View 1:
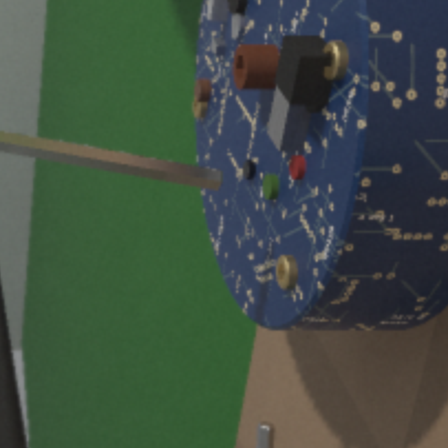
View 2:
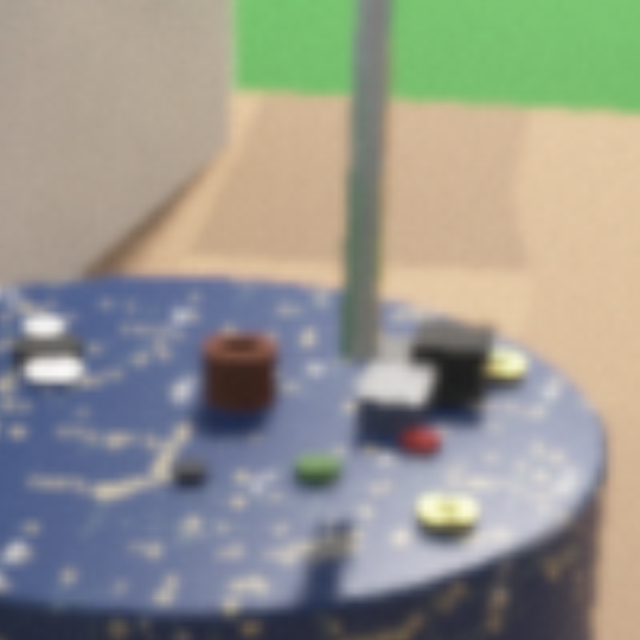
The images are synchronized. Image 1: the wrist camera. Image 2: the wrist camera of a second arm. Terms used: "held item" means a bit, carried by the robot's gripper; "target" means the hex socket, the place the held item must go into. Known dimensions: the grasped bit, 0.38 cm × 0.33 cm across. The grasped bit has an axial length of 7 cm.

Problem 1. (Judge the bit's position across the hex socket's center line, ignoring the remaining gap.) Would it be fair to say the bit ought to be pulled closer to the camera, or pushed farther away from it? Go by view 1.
pushed
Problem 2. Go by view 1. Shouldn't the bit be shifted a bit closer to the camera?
No
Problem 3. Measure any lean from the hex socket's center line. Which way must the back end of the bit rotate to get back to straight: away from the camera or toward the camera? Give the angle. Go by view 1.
Away from the camera, 4.5°
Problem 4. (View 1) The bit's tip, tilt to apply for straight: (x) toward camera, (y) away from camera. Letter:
x
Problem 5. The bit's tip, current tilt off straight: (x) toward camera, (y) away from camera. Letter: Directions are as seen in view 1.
y
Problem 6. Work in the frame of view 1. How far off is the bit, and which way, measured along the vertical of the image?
19 mm toward the bottom
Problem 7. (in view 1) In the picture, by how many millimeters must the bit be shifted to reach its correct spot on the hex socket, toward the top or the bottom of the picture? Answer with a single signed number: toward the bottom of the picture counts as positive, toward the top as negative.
-19 mm
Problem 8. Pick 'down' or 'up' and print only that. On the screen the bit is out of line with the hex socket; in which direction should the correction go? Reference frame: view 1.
up
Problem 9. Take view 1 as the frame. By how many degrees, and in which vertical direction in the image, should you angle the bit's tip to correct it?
10.1° up
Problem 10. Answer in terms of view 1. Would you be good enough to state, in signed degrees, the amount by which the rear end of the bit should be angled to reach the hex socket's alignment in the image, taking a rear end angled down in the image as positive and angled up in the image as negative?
+10.1°
